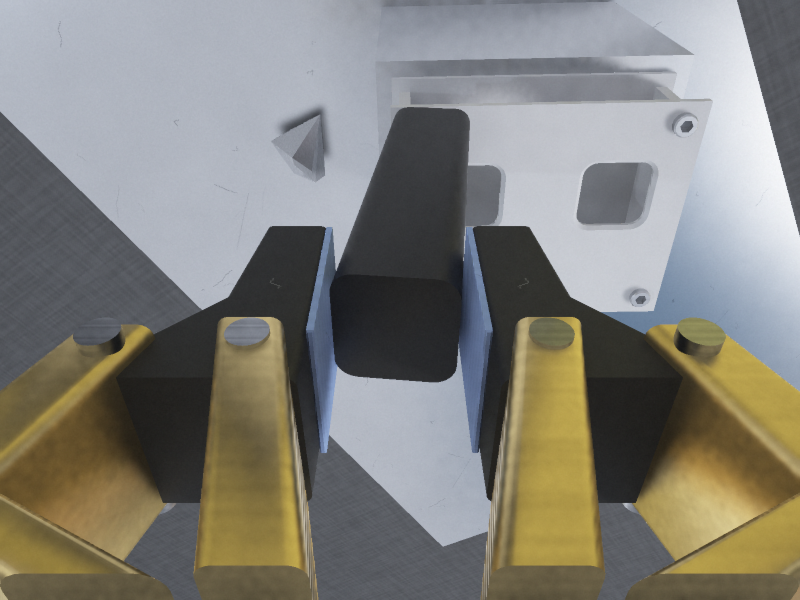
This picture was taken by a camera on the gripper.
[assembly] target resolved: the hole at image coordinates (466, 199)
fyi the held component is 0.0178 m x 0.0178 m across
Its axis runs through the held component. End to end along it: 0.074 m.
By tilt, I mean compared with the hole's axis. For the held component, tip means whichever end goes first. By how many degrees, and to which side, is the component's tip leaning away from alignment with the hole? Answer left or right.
6 degrees, right

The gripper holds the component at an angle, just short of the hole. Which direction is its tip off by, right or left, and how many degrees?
Right, 6 degrees

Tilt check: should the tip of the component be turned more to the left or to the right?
left

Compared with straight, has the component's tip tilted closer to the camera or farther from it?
Farther from the camera.

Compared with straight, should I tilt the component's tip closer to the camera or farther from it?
Closer to the camera.

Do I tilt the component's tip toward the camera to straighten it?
Yes.

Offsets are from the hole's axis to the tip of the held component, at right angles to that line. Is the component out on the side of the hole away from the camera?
No

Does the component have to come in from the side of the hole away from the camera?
No

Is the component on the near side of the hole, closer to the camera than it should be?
Yes

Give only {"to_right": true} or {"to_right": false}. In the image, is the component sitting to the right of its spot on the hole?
{"to_right": false}

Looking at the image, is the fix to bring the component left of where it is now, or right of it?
The fix is to bring it right.
